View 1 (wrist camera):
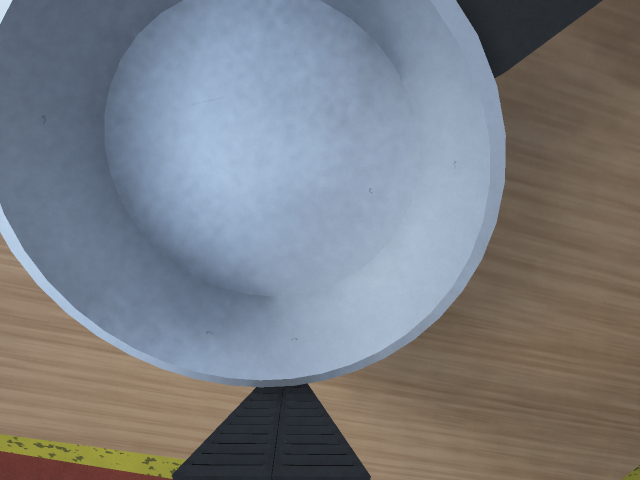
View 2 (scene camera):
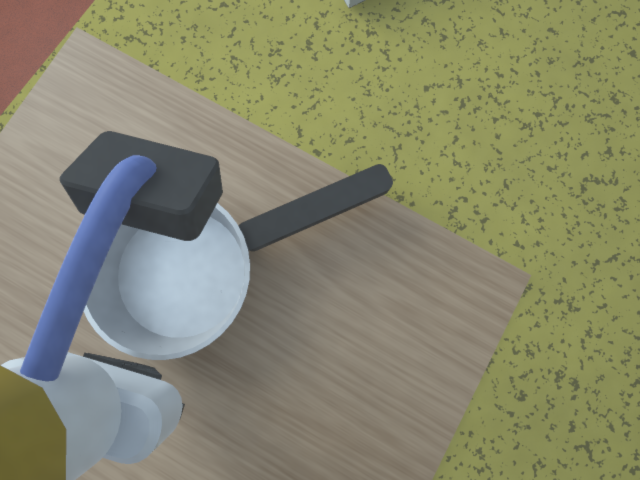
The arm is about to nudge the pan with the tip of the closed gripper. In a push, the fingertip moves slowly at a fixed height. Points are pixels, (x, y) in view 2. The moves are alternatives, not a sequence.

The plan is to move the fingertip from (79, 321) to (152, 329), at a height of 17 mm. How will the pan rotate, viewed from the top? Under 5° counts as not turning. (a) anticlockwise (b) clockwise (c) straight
a

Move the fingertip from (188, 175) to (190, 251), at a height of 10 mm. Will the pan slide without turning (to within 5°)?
Yes.

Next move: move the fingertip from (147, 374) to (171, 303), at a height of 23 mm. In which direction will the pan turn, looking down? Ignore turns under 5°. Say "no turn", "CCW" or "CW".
no turn

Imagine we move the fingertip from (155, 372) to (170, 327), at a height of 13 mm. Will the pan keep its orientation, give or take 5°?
Yes.

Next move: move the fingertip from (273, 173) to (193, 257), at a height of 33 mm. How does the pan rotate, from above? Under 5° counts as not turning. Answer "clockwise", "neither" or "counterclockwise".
neither

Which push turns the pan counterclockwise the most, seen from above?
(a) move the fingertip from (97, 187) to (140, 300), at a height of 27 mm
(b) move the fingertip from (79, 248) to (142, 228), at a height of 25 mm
(a)
